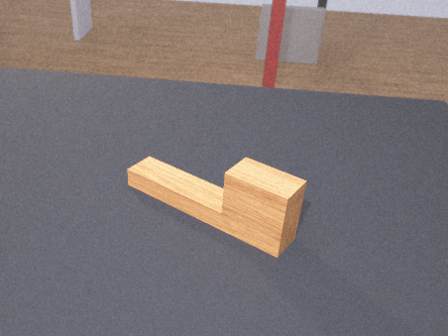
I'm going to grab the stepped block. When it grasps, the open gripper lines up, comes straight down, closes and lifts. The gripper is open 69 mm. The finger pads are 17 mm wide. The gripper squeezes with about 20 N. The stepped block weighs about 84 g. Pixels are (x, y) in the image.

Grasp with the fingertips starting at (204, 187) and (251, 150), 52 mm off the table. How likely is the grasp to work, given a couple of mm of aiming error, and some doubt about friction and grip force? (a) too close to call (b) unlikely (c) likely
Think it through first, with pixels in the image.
Way in: clear.
The fingers overlap it by 4 mm from their tips.
Width at the pads: 29 mm
Once gripped, the pads press on it head-on.
Weight: about 84 g
Center of mass: (230, 200), 3 mm horizontally from the middle of where it's gripped
The pads can hold that.
Answer: c
